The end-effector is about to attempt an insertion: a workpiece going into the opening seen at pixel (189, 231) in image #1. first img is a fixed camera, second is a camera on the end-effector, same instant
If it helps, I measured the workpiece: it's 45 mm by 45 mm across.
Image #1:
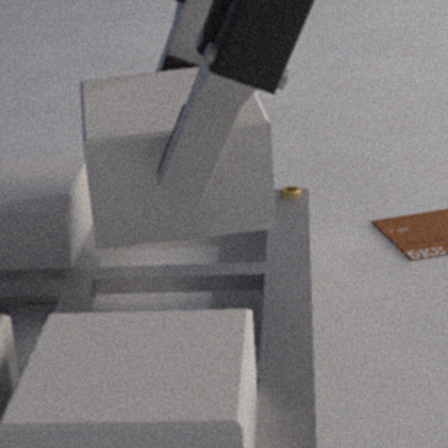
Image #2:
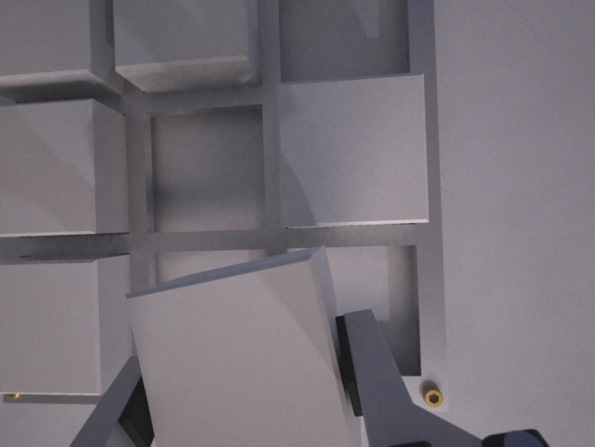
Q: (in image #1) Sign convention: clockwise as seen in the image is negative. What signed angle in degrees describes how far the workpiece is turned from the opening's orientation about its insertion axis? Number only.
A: 11
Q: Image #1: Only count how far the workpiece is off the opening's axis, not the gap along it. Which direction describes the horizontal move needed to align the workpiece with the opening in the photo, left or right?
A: Right
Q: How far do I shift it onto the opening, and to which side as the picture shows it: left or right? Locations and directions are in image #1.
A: 2.4 mm to the right
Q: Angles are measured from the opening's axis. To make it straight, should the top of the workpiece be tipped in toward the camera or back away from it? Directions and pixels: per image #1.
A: It should be tipped 5 degrees back away from the camera.
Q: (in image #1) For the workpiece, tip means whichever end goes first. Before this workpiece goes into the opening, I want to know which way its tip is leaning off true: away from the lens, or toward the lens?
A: Away from the lens
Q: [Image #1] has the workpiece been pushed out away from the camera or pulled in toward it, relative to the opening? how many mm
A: pulled in toward the camera, 26.6 mm
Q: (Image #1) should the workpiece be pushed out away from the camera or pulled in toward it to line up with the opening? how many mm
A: pushed out away from the camera, 26.6 mm
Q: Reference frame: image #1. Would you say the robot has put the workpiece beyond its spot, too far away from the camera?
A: No
